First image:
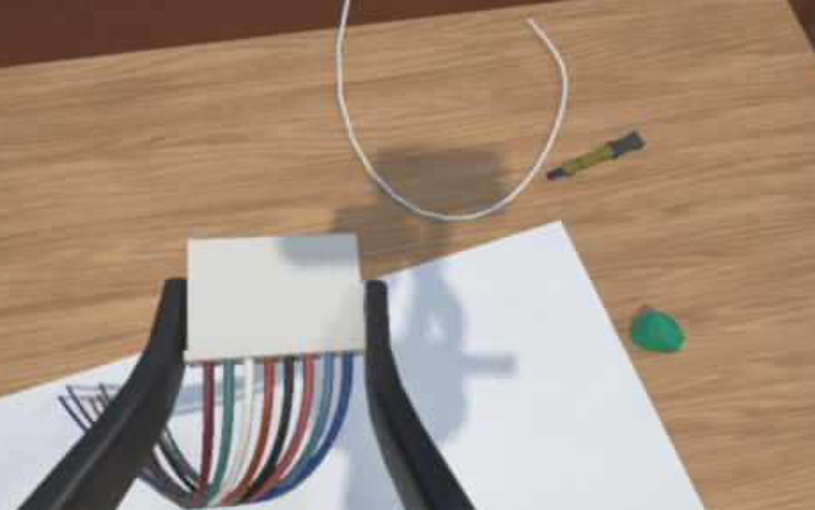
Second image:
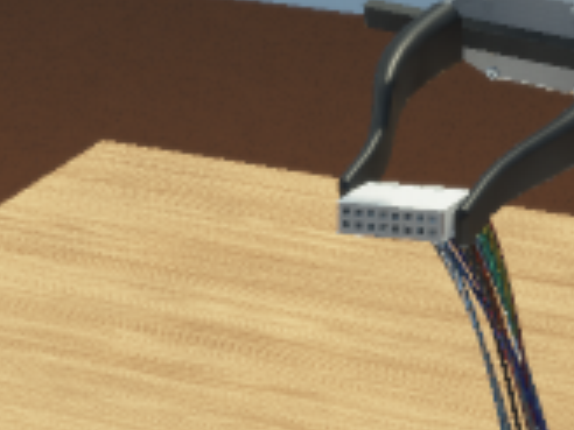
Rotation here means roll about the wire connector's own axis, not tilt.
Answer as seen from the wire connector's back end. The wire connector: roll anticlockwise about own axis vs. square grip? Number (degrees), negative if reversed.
-7

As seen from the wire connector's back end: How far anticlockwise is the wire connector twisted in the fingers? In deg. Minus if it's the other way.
-7

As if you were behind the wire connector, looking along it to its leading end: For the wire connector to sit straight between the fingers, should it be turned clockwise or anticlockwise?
Anticlockwise
